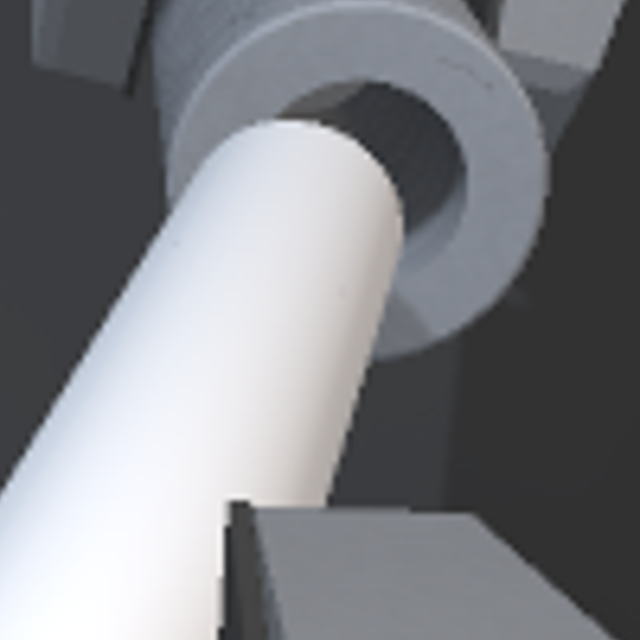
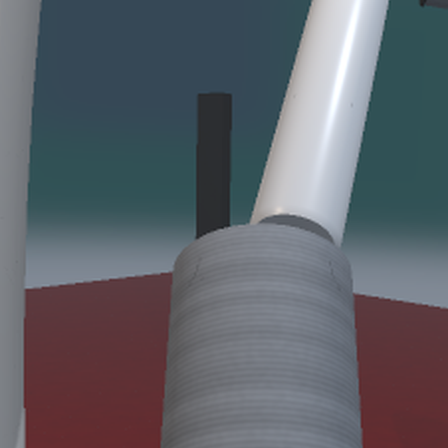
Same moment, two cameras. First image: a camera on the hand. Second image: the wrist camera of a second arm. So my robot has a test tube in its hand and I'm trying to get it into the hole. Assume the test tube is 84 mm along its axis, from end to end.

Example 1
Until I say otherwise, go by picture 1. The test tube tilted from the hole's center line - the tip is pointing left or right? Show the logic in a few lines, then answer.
Tip at (295, 220)
30 mm back along its center line: (195, 443)
If it were straight, that would be at (354, 443)
The difference has a component of 152.0 px left
At about 25.43 px/mm, that's 152.0 / 25.43 = 6.0 mm
Its back end leans asin(6.0 / 30) = 12° that way, so its tip points right
So: right
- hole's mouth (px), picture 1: (358, 185)
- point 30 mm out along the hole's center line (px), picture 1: (432, 388)
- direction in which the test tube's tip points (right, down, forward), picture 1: [0.20, -0.21, 0.96]
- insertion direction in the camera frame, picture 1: [-0.01, -0.20, 0.98]
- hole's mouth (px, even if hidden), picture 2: (263, 274)
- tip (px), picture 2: (293, 242)
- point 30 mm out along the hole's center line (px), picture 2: (263, 80)
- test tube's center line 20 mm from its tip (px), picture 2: (321, 123)
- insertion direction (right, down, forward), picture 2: [0.03, 0.87, -0.49]
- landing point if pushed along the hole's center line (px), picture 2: (294, 280)
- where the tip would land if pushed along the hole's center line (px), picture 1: (287, 191)

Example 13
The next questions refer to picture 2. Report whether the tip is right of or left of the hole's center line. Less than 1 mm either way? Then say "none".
right

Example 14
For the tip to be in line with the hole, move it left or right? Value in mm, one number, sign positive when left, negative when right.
3.5
